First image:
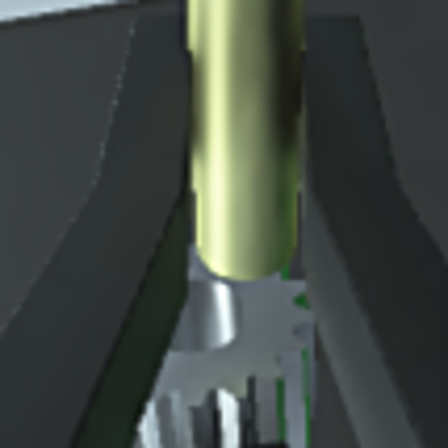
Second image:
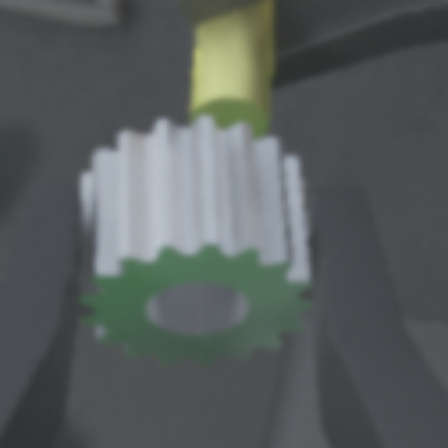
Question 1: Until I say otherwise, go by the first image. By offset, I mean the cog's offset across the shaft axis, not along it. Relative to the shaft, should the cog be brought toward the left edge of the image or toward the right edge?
It should be brought toward the right edge.
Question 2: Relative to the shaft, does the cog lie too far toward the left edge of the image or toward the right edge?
It lies too far toward the left edge.
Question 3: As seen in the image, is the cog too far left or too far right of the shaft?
Too far left
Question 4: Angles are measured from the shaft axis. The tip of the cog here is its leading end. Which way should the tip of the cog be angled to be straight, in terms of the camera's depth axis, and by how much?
Toward the camera, 5.2°
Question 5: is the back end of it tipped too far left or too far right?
right
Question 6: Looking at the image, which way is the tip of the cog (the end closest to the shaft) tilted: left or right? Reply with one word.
left
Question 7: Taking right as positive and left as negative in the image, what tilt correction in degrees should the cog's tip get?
2.7°
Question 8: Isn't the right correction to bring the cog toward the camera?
Yes
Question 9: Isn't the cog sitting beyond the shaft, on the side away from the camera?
Yes
